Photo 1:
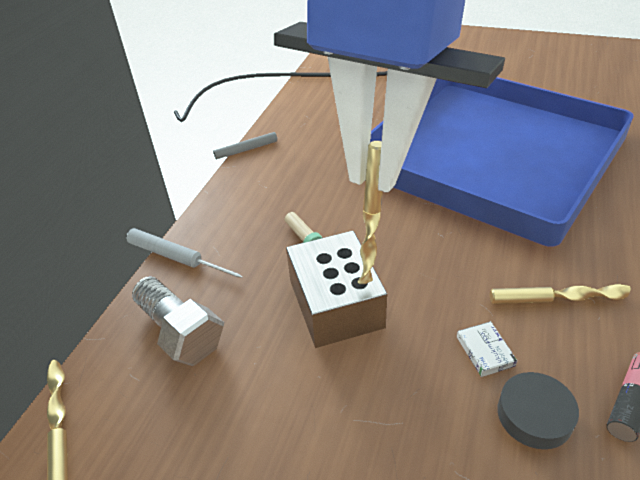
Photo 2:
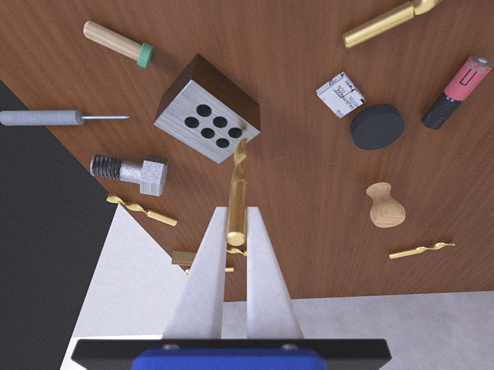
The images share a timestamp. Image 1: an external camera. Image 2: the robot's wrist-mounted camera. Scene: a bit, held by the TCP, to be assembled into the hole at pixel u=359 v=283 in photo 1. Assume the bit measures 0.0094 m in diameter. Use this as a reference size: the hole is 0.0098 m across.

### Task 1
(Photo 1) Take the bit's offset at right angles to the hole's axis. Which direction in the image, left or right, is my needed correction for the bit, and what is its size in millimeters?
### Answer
Left, 3 mm

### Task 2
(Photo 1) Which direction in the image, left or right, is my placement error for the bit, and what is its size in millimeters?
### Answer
Right, 3 mm

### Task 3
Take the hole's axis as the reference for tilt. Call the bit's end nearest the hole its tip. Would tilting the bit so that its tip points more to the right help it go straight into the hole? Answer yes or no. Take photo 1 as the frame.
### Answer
yes

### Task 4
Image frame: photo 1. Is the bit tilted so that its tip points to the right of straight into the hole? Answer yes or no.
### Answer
no

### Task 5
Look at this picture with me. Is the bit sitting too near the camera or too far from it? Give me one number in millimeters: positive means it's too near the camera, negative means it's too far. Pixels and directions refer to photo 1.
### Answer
+4 mm

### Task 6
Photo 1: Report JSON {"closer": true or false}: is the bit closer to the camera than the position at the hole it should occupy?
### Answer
{"closer": true}

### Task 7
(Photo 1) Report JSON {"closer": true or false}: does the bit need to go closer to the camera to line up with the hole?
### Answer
{"closer": false}

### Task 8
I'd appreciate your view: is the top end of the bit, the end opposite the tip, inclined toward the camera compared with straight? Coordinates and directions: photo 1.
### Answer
No

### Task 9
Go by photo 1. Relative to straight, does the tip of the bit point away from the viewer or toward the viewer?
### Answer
toward

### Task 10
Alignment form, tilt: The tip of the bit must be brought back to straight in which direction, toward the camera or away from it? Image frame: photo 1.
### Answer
The tip must be brought back 11° away from the camera.
